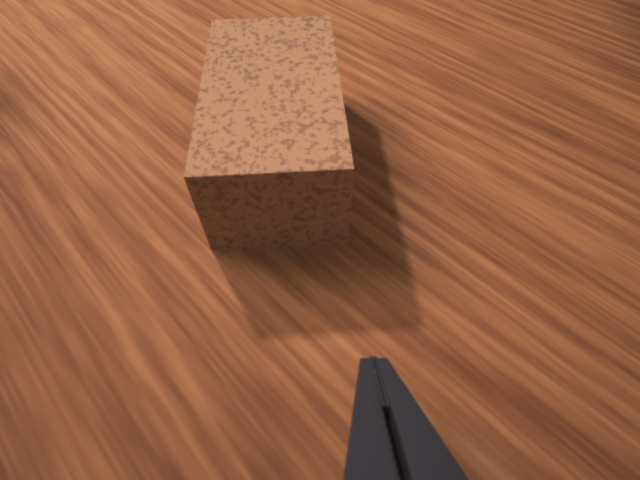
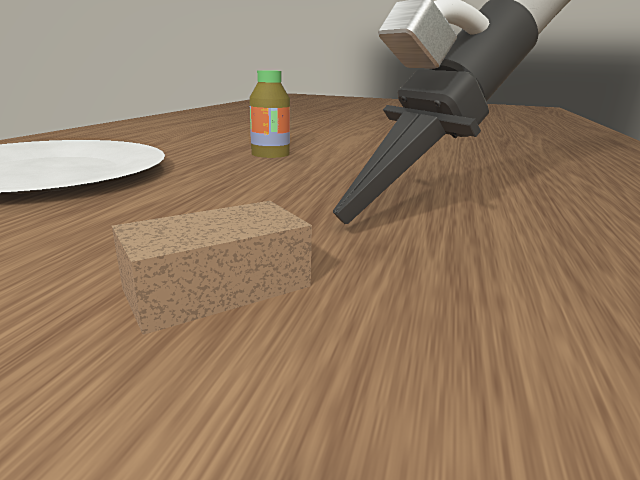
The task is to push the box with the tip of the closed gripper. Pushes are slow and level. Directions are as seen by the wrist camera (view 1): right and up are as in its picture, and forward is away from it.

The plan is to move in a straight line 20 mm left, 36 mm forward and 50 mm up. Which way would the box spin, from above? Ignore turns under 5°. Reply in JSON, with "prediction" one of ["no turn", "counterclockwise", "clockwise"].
{"prediction": "no turn"}

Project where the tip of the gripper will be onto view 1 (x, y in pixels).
[300, 196]

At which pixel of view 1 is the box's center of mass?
[275, 124]

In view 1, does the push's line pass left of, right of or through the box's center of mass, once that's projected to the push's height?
Through it

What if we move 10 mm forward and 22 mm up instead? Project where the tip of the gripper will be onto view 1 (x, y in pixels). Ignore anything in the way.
[367, 286]

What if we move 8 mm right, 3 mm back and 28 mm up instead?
[406, 267]

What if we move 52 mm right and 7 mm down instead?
[579, 405]
